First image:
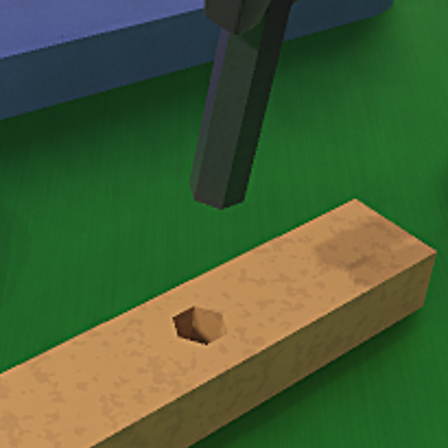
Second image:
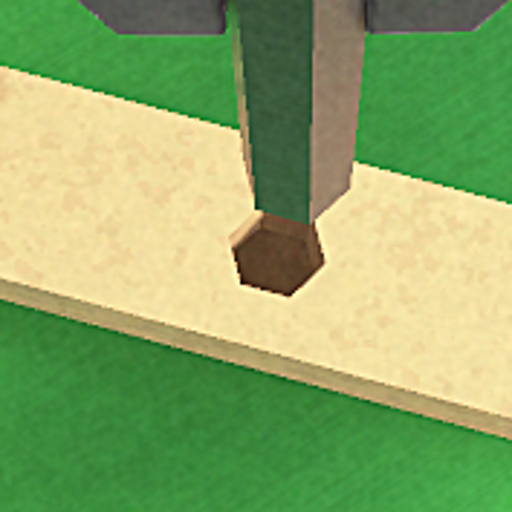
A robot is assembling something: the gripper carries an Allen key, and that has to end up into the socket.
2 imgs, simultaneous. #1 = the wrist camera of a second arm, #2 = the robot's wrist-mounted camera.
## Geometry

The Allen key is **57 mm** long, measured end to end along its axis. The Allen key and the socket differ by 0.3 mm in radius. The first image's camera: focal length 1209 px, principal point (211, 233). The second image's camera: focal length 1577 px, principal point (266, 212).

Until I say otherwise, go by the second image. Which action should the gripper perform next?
Tilt the Allen key's upper end 4 degrees to the right and 4 degrees toward the bottom of the picture, pivoting on its lower end. Then push it straight in.

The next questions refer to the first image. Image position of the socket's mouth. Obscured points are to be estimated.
(200, 325)

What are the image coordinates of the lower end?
(215, 195)

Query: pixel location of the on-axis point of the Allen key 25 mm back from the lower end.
(249, 43)

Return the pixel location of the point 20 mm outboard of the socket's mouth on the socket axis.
(211, 224)

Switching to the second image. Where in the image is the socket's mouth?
(277, 249)

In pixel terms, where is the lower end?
(296, 175)

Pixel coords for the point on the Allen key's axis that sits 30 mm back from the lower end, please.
(295, 8)

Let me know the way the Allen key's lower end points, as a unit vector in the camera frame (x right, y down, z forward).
[0.02, 0.31, 0.95]

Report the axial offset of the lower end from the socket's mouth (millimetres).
26 mm

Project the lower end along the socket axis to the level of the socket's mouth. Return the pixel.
(279, 247)

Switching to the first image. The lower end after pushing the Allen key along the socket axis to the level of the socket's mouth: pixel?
(200, 326)
